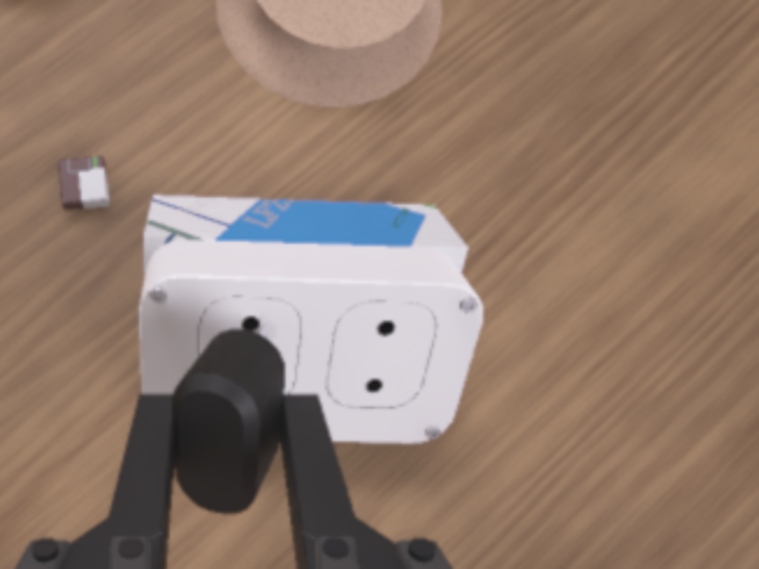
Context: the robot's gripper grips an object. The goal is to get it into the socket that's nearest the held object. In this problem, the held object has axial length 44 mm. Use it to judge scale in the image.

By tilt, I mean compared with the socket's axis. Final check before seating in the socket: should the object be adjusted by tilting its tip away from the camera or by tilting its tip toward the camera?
It should be adjusted by tilting its tip 3° toward the camera.
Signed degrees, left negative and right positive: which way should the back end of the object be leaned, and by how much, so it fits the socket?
+21°
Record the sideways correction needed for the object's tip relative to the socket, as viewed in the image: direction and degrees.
Left, 21°
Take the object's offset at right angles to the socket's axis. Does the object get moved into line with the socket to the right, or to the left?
left
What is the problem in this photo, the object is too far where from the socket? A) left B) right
B
